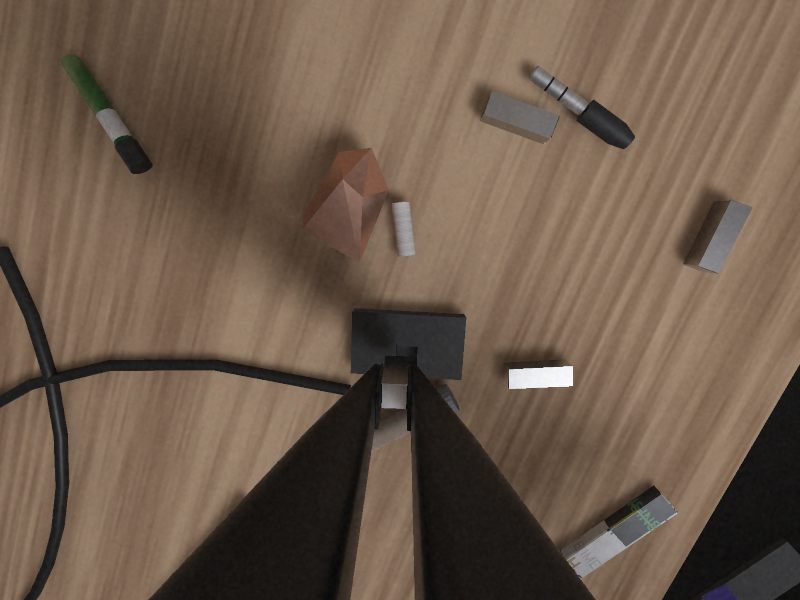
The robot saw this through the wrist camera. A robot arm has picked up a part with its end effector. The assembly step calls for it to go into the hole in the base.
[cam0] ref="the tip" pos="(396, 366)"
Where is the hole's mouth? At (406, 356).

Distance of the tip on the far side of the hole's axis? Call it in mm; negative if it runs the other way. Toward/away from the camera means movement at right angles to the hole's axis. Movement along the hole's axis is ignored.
0.6

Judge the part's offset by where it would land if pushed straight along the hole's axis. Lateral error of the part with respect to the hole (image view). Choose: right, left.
Left

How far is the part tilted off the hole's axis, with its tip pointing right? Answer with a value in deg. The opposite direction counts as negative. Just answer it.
-2

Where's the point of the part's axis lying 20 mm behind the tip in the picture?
(395, 383)

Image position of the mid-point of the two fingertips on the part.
(395, 379)

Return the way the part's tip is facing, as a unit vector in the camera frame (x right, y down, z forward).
[0.01, -0.20, 0.98]

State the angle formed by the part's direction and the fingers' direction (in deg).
0

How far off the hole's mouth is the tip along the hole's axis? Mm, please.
14.1 mm

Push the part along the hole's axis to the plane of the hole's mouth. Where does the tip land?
(397, 356)

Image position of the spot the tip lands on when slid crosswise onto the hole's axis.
(405, 366)
